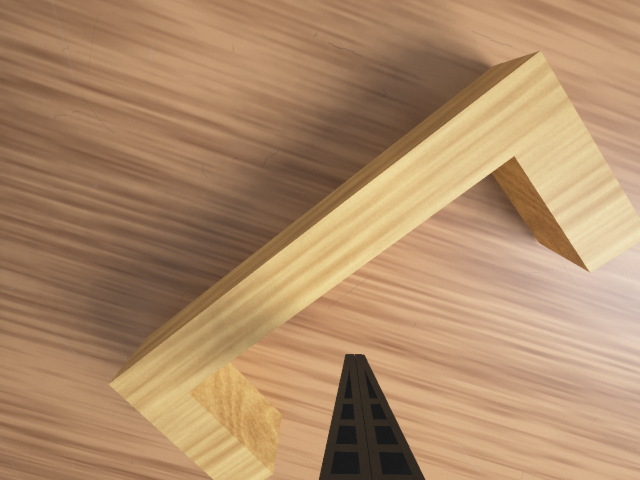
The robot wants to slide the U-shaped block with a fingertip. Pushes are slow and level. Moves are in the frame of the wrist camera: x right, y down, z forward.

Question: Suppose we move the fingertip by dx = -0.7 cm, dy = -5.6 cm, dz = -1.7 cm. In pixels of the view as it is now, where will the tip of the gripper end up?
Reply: [334, 205]

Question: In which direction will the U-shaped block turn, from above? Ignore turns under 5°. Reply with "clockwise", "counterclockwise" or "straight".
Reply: straight

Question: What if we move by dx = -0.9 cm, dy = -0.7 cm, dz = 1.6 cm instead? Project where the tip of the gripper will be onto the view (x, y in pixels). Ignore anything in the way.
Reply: [328, 337]

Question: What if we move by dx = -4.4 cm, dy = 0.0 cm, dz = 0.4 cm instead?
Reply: [229, 366]
